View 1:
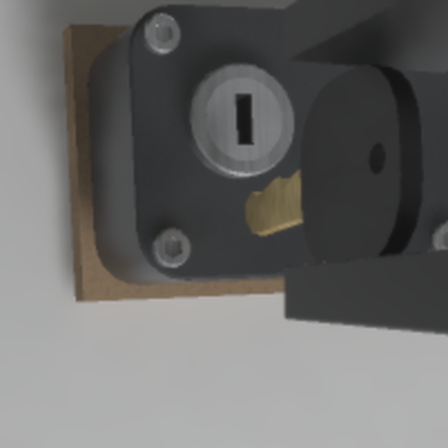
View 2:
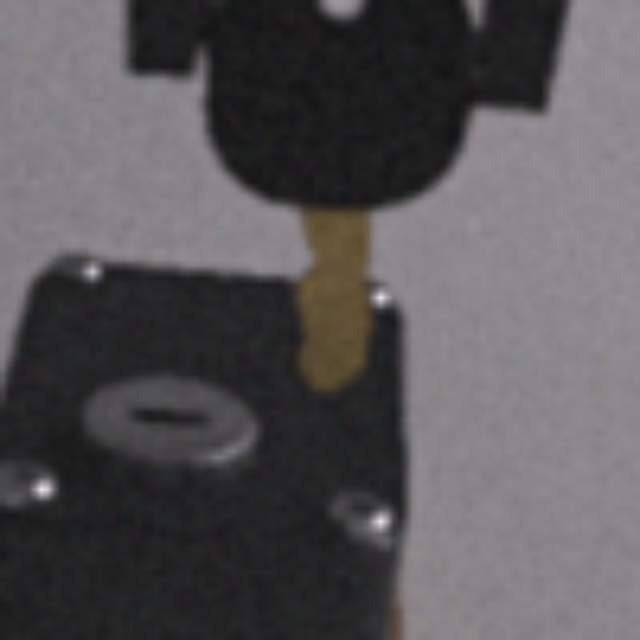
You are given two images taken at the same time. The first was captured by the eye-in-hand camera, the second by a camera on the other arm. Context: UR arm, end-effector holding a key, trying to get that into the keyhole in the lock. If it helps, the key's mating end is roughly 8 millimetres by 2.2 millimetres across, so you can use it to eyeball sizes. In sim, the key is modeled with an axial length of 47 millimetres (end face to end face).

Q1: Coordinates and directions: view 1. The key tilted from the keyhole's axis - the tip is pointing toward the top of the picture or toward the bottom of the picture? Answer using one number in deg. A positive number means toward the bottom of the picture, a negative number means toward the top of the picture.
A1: 3

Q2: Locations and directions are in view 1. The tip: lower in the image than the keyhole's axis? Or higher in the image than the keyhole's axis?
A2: Lower

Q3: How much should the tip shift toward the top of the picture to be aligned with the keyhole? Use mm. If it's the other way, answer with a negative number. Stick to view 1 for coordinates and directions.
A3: 15.0

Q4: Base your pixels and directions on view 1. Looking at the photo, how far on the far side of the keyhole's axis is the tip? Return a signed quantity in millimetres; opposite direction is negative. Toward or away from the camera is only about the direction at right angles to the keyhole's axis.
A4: -7.1

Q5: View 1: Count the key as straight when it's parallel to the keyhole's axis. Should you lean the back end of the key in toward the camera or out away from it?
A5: toward
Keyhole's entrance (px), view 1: [244, 119]
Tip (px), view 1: [251, 212]
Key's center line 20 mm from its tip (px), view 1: [308, 190]
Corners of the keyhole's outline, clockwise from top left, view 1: [235, 93], [251, 93], [253, 145], [237, 145]
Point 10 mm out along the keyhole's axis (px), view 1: [268, 108]
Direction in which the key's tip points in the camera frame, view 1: [-0.35, 0.07, 0.93]
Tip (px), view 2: [325, 384]
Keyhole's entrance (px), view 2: [169, 417]
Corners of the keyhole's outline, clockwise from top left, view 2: [130, 407], [209, 414], [208, 427], [128, 420]
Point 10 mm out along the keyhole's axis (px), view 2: [176, 336]
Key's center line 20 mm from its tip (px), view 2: [332, 210]
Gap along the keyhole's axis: 7.2 mm
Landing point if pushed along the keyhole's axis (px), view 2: [317, 443]
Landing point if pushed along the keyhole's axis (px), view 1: [234, 216]
